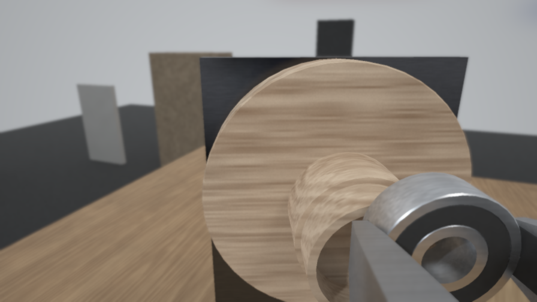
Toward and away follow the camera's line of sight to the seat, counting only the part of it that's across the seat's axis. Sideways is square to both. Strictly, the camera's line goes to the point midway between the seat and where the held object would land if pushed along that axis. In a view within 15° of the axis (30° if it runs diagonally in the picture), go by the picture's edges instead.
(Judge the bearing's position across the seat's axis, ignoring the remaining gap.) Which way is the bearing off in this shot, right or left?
It's off to the right.
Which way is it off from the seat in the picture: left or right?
Right
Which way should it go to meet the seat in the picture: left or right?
Left
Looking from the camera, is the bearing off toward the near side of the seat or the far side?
Near side
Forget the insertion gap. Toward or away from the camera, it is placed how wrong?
Too much toward the camera
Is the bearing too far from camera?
No
